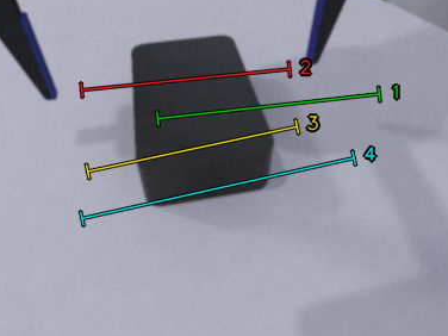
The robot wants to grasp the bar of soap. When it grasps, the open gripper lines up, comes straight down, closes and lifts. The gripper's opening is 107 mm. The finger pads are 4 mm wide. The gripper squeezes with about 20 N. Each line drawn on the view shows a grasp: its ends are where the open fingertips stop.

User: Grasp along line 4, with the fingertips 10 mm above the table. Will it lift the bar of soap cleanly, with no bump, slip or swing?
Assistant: No.
